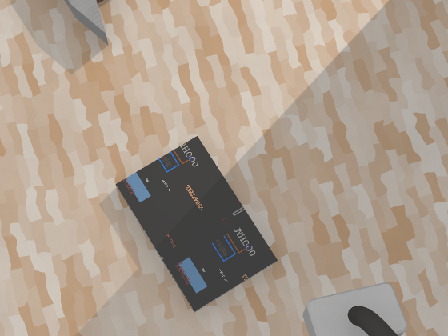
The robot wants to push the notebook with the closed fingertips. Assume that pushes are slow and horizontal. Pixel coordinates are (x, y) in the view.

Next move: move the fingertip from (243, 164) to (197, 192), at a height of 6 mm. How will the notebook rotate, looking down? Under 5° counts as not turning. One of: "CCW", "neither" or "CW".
CCW
